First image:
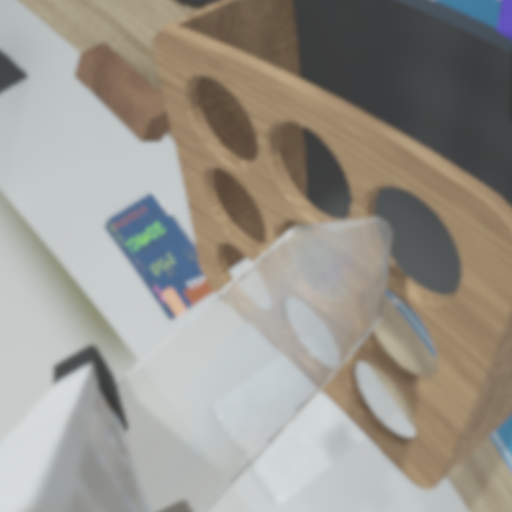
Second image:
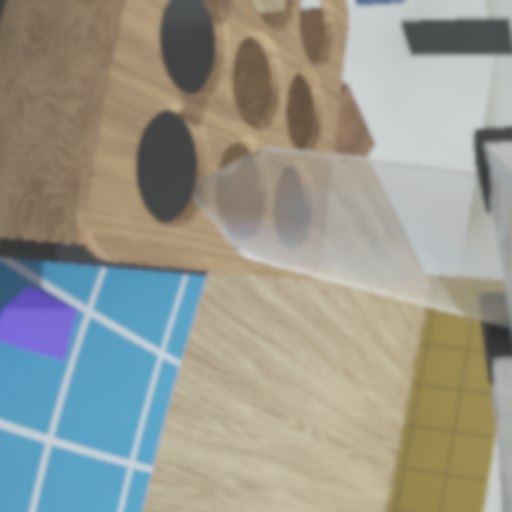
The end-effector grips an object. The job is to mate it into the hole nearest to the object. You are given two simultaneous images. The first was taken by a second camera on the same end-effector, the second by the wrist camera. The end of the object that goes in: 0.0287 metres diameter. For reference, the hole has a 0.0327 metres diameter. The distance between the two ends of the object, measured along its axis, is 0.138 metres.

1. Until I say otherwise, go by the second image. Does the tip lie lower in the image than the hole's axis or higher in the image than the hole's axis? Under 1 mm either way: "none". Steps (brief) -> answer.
Tip at [203, 192], hole at [176, 166]
Gap along the axis ≈ 7.2 mm
Pushed straight in, it lands at [183, 191]
Its miss has a component of 25.8 px toward the bottom of the picture
Scale that way ≈ 3.53 px/mm
Offset = 25.8 / 3.53 = 7.3 mm
So: Lower

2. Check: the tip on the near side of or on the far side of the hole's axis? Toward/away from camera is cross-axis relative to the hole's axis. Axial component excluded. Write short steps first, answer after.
The second image: tip at [203, 192], hole at [176, 166]
The first image: tip at [379, 230], hole at [409, 246]
Let g be the gap along the axis, d the offset away from the second image's camera, and s the offset downward in the second image
s ≈ 7.3 mm
In the second image it looks 7.8 mm out along the axis: 0.78 g + 0.63 d - 0.02 s = 7.8
In the first image it looks -7.5 mm across the axis (down is positive): -0.76 d - 0.65 s = -7.5
Solving: g = 7.3 mm, d = 3.6 mm
So: Far side

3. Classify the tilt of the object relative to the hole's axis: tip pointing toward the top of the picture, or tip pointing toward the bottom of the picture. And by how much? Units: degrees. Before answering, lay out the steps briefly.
Tip at [203, 192]
50 mm back along its center line: [341, 218]
If it were straight, that would be at [368, 197]
The difference has a component of 19.8 px toward the bottom of the picture
At about 4.22 px/mm, that's 19.8 / 4.22 = 4.7 mm
Its rear end leans asin(4.7 / 50) = 5° that way, so its tip points toward the top of the picture
So: Up, 5°

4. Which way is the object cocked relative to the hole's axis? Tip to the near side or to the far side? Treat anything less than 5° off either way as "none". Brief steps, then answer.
If it were straight, the object would be seen about 54° from end-on
It's seen about 40° from end-on
Its rear end leans 54 - 40 = 14° to the near side, so its tip points to the far side
So: Far side

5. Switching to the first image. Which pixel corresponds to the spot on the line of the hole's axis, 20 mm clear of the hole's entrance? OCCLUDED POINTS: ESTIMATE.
[358, 283]

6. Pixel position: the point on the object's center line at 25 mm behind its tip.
[330, 280]

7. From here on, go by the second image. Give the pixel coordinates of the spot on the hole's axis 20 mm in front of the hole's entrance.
[234, 165]

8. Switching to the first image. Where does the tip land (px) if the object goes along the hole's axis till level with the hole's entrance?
[397, 217]

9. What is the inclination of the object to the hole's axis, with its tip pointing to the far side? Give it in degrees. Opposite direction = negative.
14
